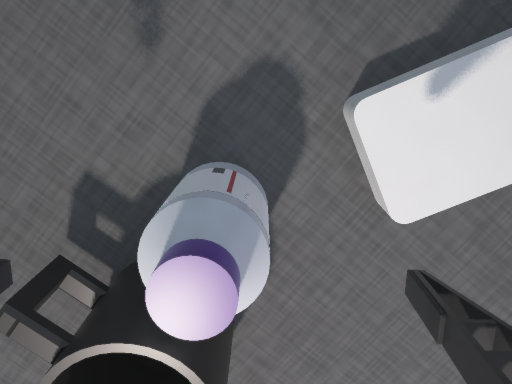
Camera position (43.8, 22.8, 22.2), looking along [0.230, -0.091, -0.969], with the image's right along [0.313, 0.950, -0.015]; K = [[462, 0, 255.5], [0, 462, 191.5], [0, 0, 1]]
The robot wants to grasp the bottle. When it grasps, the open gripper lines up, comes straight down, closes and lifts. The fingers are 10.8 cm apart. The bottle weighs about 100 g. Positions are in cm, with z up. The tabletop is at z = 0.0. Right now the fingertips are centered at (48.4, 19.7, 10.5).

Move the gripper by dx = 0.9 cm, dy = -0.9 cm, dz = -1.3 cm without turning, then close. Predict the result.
It's held firmly, and lifts cleanly.

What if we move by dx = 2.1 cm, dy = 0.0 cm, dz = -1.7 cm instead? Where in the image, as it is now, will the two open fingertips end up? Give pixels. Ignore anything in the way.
(68, 305) and (404, 314)

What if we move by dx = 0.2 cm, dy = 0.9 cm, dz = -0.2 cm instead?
(49, 266) and (439, 276)
